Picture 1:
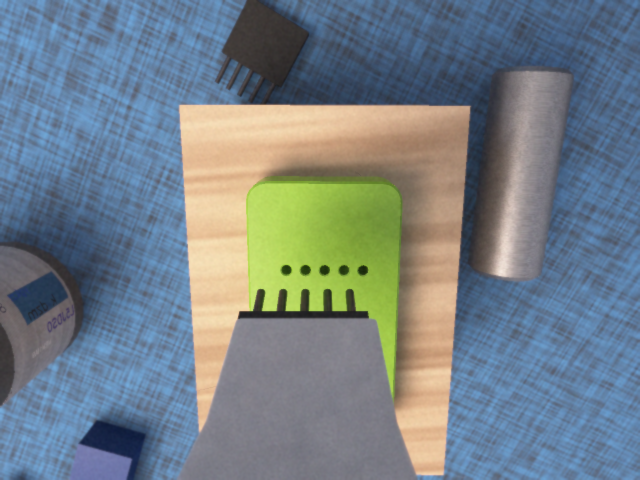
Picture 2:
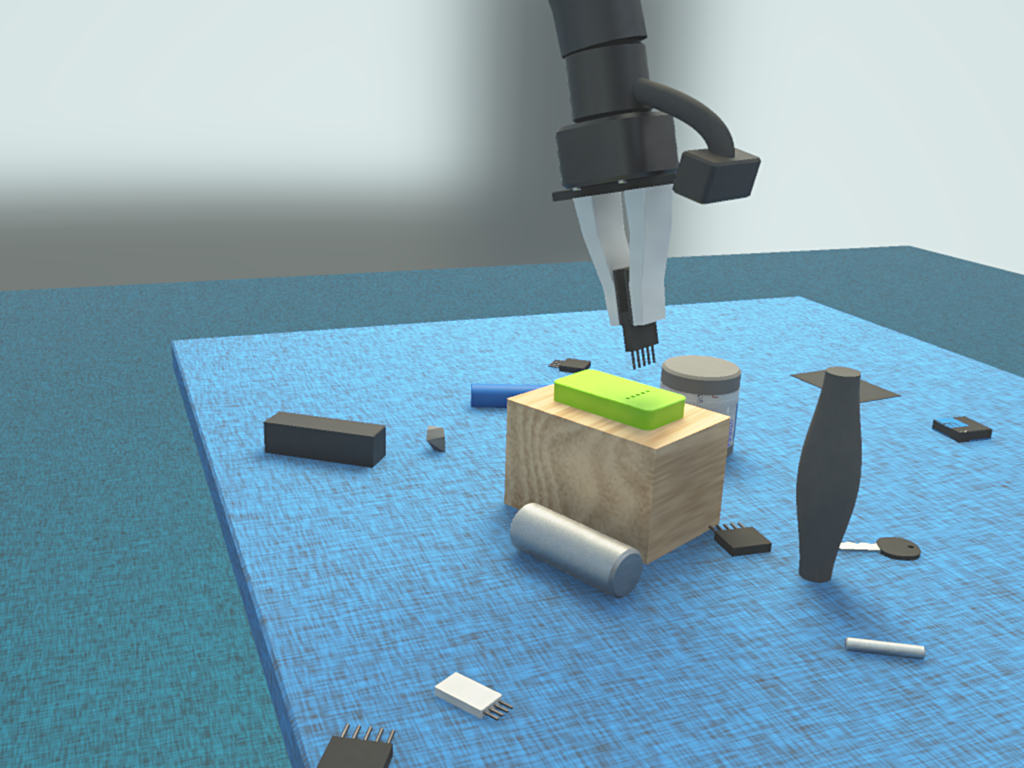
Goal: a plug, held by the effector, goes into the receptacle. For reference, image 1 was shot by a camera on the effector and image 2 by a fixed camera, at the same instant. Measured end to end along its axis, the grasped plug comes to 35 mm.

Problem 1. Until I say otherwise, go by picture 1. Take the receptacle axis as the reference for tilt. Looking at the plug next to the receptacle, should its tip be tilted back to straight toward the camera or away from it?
Its tip should be tilted back away from the camera.
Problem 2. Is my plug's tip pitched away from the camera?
No.
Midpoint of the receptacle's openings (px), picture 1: (324, 270)
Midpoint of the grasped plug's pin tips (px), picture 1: (305, 292)
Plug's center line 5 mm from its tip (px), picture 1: (304, 304)
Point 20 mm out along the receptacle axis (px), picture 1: (325, 296)
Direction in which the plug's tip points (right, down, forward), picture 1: [0.00, -0.45, 0.89]
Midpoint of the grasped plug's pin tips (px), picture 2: (644, 366)
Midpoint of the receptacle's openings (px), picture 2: (638, 394)
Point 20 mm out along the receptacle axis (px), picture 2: (640, 363)
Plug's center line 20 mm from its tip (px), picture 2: (640, 333)
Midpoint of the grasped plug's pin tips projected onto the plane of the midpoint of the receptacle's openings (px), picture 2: (642, 393)
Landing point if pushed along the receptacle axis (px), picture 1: (307, 270)
